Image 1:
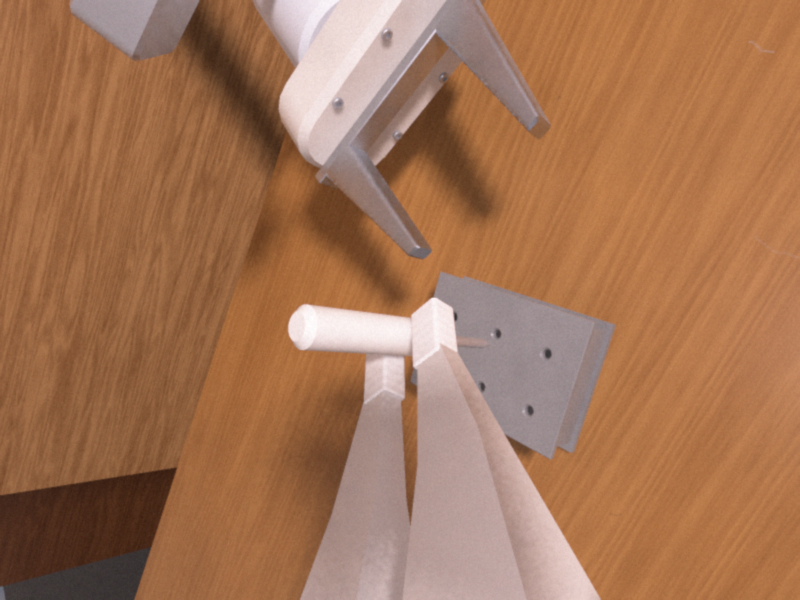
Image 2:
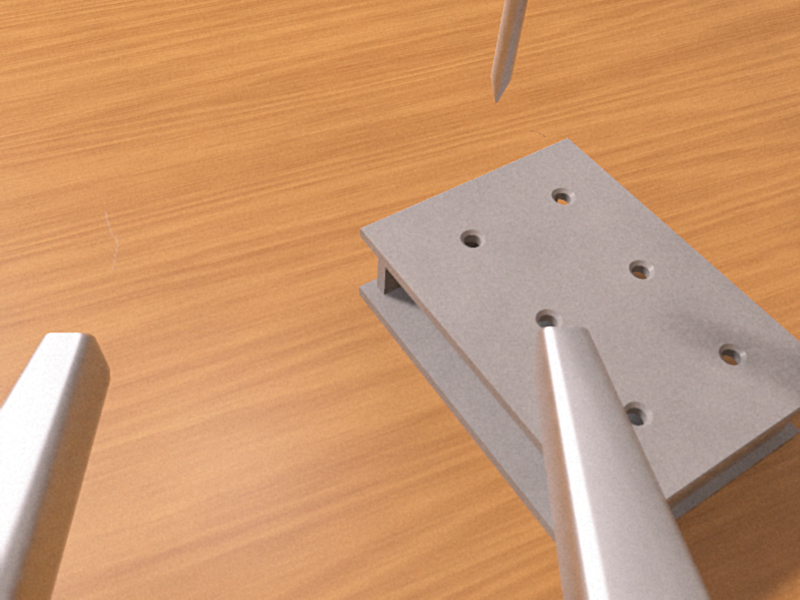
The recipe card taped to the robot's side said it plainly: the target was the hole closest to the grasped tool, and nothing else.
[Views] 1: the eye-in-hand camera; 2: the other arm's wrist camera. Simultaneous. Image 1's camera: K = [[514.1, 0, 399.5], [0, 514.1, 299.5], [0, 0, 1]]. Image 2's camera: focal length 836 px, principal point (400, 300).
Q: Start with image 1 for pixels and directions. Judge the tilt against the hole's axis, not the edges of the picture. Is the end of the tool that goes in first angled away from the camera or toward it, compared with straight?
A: toward

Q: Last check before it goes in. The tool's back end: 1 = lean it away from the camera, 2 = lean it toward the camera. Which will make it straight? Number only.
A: 2

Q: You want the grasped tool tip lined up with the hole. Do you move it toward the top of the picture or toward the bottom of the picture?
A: down

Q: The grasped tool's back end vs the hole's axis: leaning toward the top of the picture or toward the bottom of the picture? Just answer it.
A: up

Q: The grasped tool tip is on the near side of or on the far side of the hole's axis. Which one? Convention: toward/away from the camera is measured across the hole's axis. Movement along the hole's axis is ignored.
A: far side
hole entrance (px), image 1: (545, 353)
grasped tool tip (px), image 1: (490, 344)
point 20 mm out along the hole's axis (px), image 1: (520, 353)
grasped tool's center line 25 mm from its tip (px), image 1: (445, 340)
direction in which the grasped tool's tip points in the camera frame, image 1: [0.71, 0.11, 0.69]
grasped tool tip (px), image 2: (496, 101)
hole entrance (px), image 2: (472, 238)
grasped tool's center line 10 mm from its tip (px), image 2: (505, 53)
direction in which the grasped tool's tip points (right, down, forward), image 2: [-0.06, 0.58, 0.81]
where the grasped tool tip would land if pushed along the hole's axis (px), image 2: (470, 251)
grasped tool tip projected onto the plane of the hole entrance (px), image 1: (542, 345)

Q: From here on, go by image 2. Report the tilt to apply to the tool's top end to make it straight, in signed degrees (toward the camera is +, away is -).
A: -3°

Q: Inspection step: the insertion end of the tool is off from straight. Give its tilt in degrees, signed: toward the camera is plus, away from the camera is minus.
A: -3°
